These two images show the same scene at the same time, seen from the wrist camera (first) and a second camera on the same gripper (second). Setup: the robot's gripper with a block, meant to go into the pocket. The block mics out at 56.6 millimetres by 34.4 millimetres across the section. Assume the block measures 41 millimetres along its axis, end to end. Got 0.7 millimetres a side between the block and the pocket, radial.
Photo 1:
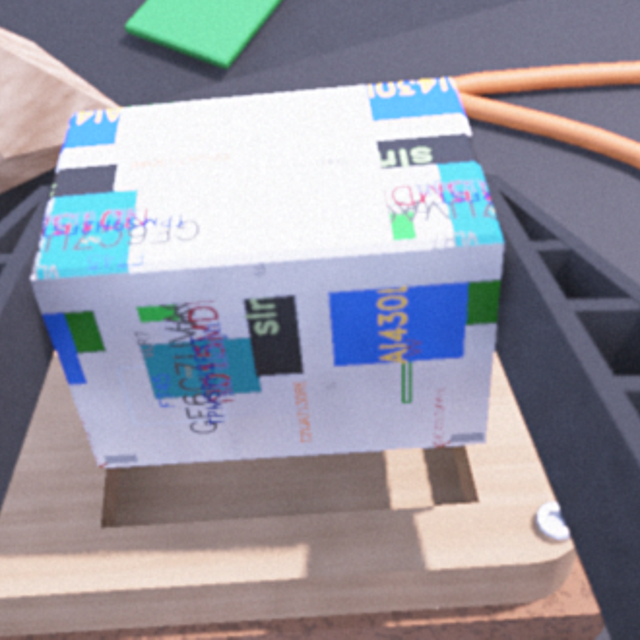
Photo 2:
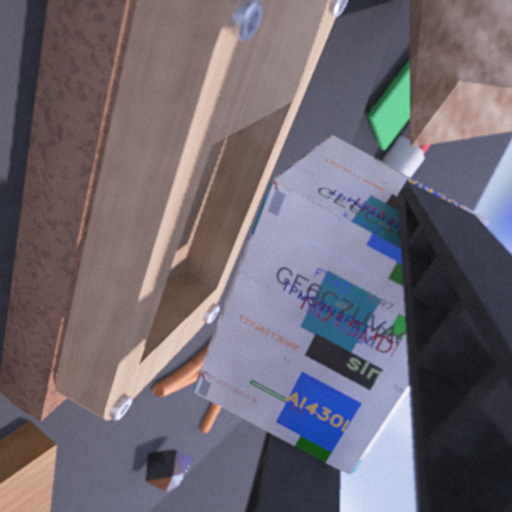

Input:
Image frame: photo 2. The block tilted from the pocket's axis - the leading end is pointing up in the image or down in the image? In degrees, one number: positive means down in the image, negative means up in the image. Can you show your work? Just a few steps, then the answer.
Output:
Leading end at (260, 262)
30 mm back along its center line: (377, 324)
If it were straight, that would be at (374, 329)
The difference has a component of 5.0 px up in the image
At about 4.4 px/mm, that's 5.0 / 4.4 = 1.1 mm
Its tail end leans asin(1.1 / 30) = 2° that way, so its leading end points down in the image
So: 2

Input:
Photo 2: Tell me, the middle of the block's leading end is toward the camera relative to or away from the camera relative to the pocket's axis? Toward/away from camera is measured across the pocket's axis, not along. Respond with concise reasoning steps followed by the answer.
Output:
Photo 2: leading end at (260, 262), pocket at (214, 234)
Photo 1: leading end at (286, 366), pocket at (281, 417)
Let g be the gap along the axis, d the offset away from photo 2's camera, and s the offset downward in photo 2
s ≈ 0.2 mm
In photo 2 it looks 11.6 mm out along the axis: 0.97 g + 0.25 d = 11.6
In photo 1 it looks 1.3 mm across the axis (right is positive): 0.6 d + 0.8 s = 1.3
Solving: g = 11.5 mm, d = 1.9 mm
So: away

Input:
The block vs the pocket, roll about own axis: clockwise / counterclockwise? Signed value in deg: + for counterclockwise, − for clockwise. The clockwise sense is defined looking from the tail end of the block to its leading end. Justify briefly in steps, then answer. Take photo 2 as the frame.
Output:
Across its leading end, its midline runs from (226, 347) to (302, 156)
Matched to the pocket, that would run from (228, 344) to (300, 158)
So it's rolled about 2° clockwise
So: -2

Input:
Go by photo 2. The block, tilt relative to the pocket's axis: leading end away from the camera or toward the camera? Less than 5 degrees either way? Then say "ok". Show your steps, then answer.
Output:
If it were straight, the block would be seen about 80° from end-on
It's seen about 79° from end-on
Its tail end leans 80 - 79 = 1° toward the camera, so its leading end points away from the camera
So: ok
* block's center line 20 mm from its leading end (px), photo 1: (274, 279)
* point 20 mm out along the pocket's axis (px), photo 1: (275, 339)
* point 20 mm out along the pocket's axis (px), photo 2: (292, 280)
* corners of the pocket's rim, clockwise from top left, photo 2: (211, 145), (292, 101), (216, 288), (138, 365)
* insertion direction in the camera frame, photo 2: [-0.86, -0.51, -0.03]
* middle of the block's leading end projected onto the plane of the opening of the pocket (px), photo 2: (216, 236)
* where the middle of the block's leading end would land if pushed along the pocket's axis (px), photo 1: (289, 410)
